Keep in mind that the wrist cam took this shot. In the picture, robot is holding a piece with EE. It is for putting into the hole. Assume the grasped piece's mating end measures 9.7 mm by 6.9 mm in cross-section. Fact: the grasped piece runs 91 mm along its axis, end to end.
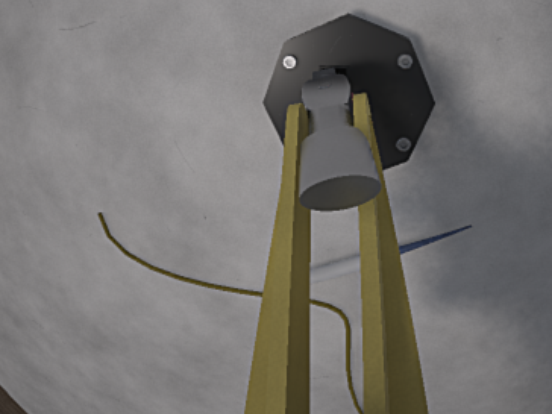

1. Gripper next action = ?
Swing the piece's rear end 9° to the left and 7° toward the top of the picture, pivoting on its tip. Roll it 9° clockwise, as seen from its rear end. Shift the piece 3.9 mm to the right and 0.9 mm toward the bottom of the picture. Then push it straight in.
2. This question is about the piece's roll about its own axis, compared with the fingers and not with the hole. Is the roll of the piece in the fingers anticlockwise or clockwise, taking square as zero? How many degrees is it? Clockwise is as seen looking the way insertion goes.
1° clockwise
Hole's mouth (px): (334, 77)
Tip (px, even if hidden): (324, 76)
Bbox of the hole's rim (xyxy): [322, 68, 347, 86]
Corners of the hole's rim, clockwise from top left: (322, 68), (346, 68), (347, 85), (322, 86)
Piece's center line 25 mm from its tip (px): (327, 97)
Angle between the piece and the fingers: 28°
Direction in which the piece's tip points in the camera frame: [-0.02, -0.42, 0.91]
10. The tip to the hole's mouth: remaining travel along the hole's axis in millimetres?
Can't tell exactly when looking along the axis: about 0 to 7 mm. A look from the side would help.
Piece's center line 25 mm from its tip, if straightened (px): (316, 89)
